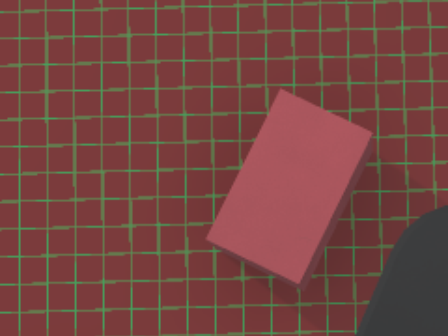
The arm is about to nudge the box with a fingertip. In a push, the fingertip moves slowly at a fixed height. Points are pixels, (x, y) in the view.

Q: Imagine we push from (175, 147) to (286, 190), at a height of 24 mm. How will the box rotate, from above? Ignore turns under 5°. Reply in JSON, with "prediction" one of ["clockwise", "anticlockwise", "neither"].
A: {"prediction": "neither"}
